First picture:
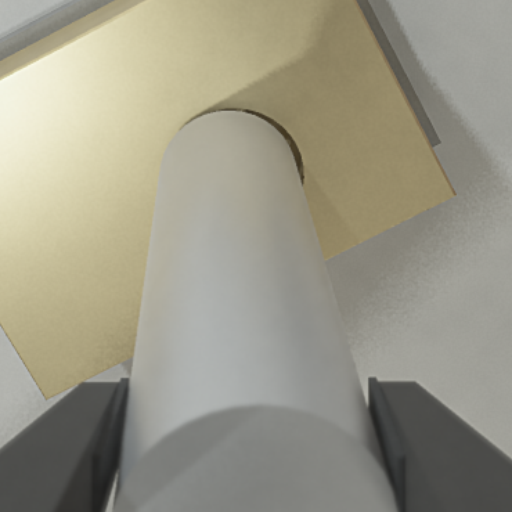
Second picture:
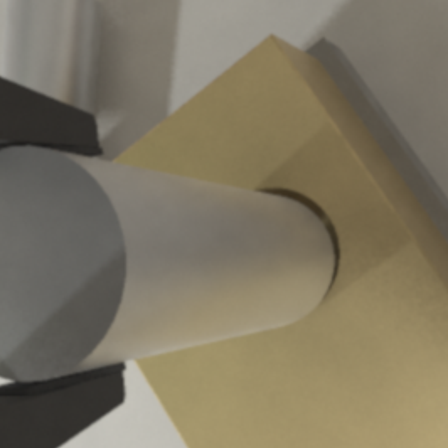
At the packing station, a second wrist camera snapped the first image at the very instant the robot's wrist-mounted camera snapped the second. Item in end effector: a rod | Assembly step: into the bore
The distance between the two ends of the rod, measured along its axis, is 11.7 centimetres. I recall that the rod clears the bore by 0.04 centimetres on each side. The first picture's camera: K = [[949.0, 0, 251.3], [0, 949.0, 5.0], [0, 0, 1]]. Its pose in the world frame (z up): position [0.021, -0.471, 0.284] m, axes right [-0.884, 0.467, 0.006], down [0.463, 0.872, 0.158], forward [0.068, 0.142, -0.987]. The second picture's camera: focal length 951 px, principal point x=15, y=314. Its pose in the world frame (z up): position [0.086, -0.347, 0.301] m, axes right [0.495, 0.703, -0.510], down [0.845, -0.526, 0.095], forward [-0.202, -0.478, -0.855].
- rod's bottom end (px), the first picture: x=228, y=177
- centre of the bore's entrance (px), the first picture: x=234, y=175
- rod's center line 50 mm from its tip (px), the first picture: x=235, y=271
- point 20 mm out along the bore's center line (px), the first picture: x=233, y=206
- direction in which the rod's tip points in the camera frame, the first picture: [-0.05, -0.16, 0.99]
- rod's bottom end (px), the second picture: x=266, y=261
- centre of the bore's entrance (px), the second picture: x=270, y=254
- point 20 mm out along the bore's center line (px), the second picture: x=245, y=258
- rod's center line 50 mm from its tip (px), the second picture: x=193, y=262
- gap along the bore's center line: 2.6 mm
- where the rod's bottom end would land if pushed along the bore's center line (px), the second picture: x=269, y=261
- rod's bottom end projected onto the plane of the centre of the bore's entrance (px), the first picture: x=228, y=173

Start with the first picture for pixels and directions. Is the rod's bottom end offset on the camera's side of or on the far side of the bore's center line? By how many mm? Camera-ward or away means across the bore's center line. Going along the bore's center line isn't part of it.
camera's side, 0.5 mm

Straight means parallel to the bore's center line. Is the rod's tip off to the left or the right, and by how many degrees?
The left, 3°

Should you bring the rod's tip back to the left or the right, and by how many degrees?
The right, 3°

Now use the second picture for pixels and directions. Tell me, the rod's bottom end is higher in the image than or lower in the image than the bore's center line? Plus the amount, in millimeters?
lower, 1.5 mm

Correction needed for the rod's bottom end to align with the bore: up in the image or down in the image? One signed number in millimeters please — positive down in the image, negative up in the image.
-1.5
